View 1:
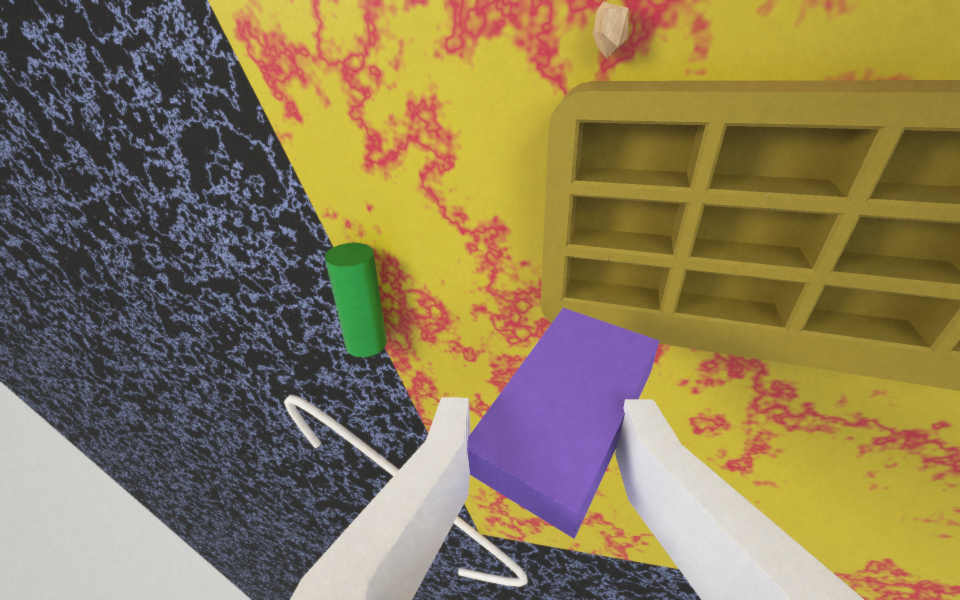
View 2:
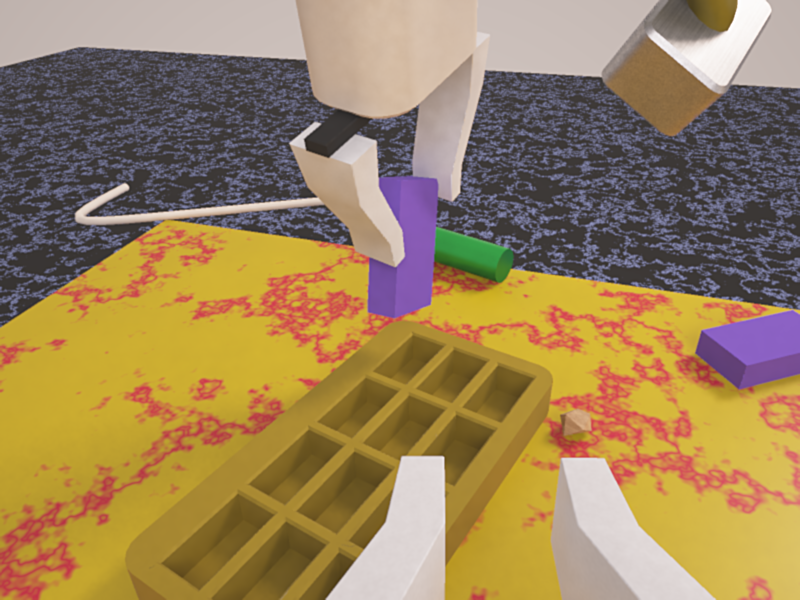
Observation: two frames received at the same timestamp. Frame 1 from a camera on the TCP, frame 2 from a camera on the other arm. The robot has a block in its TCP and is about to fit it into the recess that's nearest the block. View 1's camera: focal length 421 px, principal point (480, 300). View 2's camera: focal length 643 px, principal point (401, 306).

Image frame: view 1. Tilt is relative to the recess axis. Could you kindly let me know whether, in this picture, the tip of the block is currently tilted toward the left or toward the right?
The tip is tilted toward the right.

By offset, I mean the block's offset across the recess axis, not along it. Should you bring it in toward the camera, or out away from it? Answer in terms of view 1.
In toward the camera

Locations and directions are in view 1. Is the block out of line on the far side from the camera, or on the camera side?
On the far side from the camera, 5 mm.

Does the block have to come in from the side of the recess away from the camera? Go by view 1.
Yes

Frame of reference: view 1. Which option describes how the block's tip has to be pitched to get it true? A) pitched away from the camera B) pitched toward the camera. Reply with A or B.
A

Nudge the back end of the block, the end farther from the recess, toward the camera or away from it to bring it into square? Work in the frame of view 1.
Toward the camera

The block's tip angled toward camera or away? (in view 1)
toward
